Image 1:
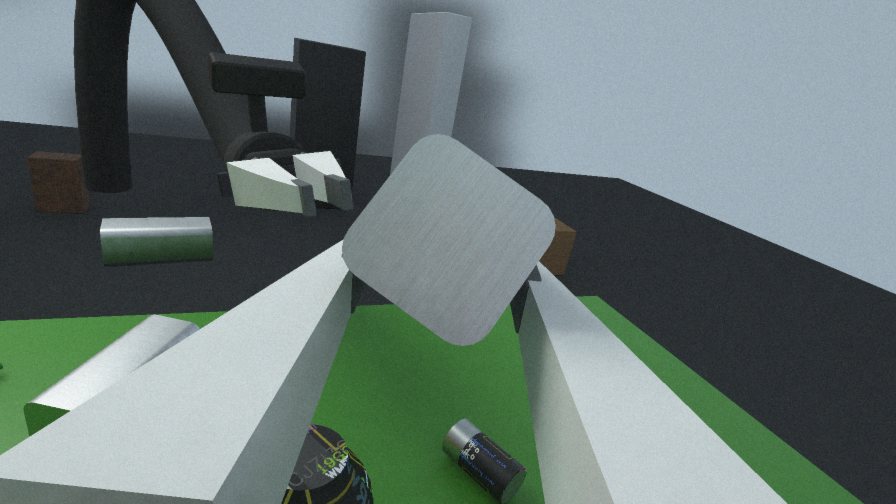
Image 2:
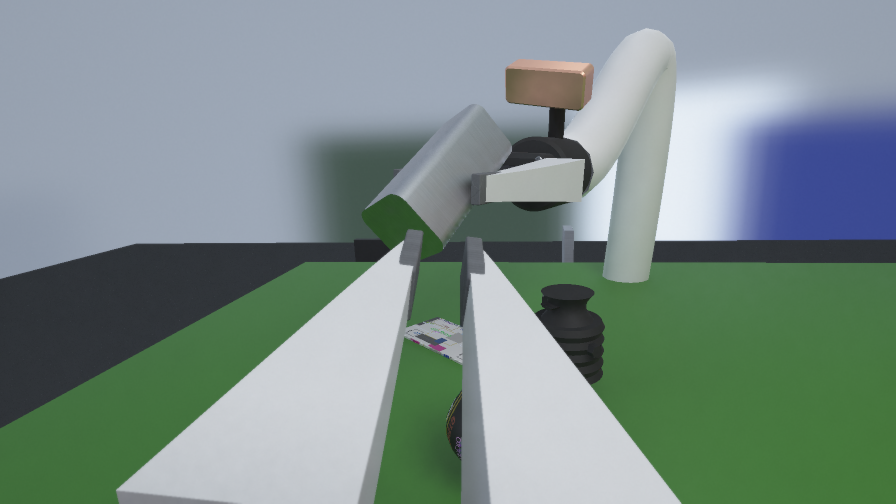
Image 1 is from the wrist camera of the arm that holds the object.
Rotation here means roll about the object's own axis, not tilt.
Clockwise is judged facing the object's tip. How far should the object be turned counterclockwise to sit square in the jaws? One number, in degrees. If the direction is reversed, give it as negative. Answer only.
-29
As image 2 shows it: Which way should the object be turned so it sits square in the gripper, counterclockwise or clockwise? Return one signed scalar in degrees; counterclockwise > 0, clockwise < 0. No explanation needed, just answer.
-29
